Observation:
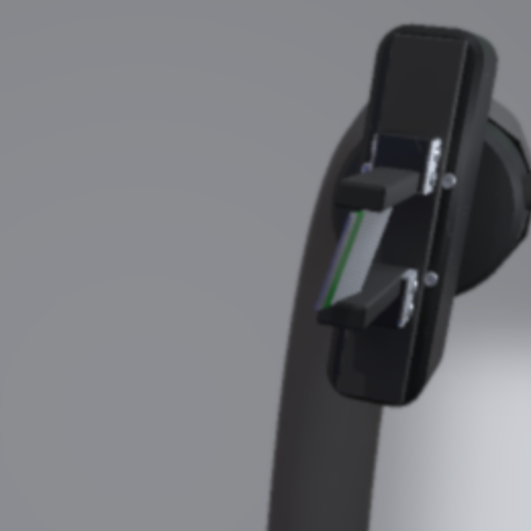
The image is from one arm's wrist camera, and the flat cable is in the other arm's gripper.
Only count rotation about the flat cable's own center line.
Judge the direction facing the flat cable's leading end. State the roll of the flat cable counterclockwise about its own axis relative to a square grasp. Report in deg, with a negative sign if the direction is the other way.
-12
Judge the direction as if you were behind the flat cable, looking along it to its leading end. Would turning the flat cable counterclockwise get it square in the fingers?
No
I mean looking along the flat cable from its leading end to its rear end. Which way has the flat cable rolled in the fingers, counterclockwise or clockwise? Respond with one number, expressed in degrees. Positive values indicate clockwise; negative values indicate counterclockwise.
12
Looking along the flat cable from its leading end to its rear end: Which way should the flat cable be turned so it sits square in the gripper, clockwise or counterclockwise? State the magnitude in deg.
12 degrees counterclockwise
